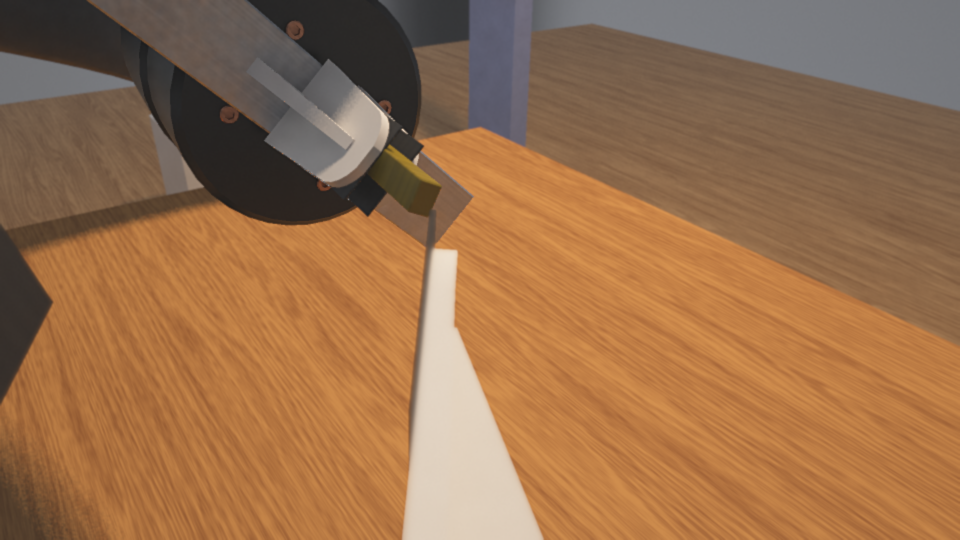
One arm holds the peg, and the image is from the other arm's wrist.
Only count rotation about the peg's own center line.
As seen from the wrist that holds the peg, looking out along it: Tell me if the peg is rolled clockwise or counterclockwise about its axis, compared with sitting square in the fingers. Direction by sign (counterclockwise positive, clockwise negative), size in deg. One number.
-18
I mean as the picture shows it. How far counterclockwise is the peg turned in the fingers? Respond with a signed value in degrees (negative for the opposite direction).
18
